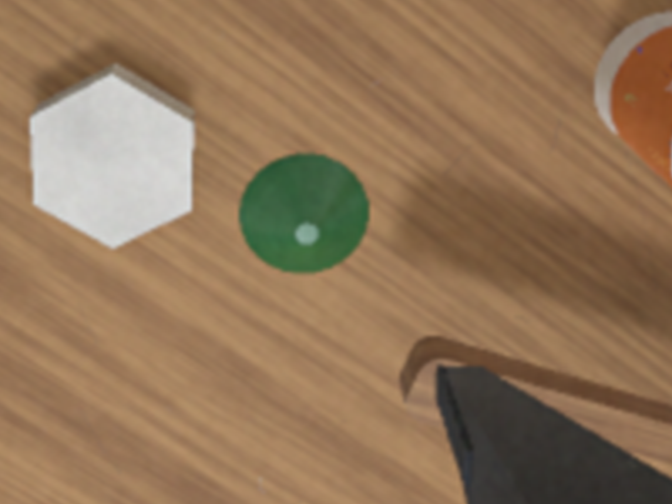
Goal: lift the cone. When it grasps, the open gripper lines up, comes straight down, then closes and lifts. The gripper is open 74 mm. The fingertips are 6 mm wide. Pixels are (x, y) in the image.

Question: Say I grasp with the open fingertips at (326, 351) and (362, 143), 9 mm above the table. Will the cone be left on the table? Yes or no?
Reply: Yes
